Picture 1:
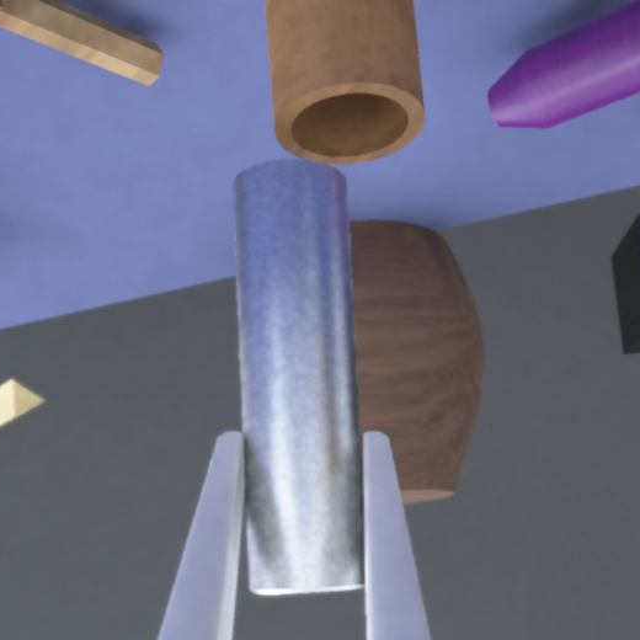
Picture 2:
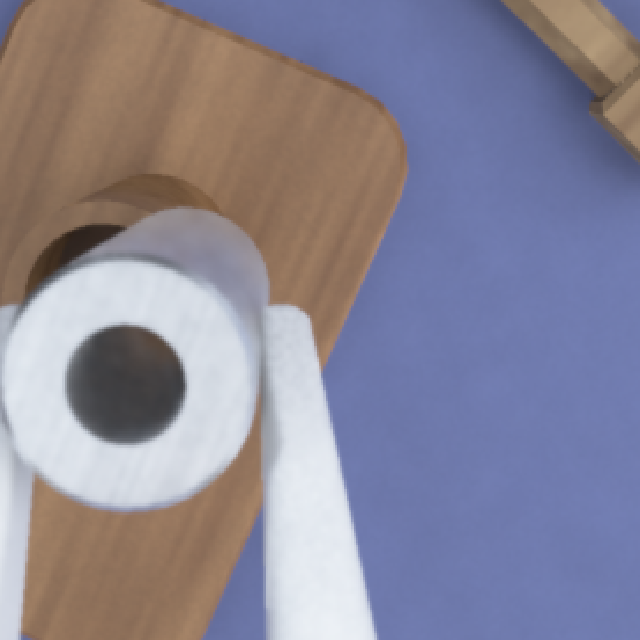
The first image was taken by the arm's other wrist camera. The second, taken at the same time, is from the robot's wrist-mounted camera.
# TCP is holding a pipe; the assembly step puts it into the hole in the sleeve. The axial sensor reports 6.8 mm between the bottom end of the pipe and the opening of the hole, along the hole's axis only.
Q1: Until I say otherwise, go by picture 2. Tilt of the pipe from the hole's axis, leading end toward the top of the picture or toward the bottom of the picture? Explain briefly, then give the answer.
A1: Leading end at [185, 291]
50 mm back along its center line: [136, 368]
If it were straight, that would be at [114, 393]
The difference has a component of 25.8 px toward the top of the picture
At about 14.86 px/mm, that's 25.8 / 14.86 = 1.7 mm
Its tail end leans asin(1.7 / 50) = 2° that way, so its leading end points toward the bottom of the picture
Final answer: Down
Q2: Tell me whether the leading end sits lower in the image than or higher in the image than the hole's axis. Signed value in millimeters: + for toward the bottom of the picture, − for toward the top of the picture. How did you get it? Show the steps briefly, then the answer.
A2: Leading end at [185, 291], hole at [104, 304]
Gap along the axis ≈ 6.8 mm
Pushed straight in, it lands at [192, 282]
Its miss has a component of 23.0 px toward the top of the picture
Scale that way ≈ 9.74 px/mm
Offset = 23.0 / 9.74 = 2.4 mm
Final answer: -2.4
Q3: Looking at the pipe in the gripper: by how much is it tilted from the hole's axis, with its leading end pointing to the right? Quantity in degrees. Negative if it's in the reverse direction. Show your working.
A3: Leading end at [185, 291]
50 mm back along its center line: [136, 368]
If it were straight, that would be at [114, 393]
The difference has a component of 21.9 px to the right
At about 14.97 px/mm, that's 21.9 / 14.97 = 1.5 mm
Its tail end leans asin(1.5 / 50) = 2° that way, so its leading end points to the left
Final answer: -2
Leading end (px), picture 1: [289, 185]
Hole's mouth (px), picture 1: [349, 127]
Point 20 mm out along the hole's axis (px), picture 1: [361, 263]
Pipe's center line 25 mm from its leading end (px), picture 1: [298, 358]
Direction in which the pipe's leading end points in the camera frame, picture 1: [-0.05, -0.99, 0.09]
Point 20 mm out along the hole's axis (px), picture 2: [71, 336]
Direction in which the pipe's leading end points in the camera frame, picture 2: [0.05, -0.16, 0.99]
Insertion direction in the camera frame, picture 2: [0.08, -0.19, 0.98]
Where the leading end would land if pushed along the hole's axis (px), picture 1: [286, 140]
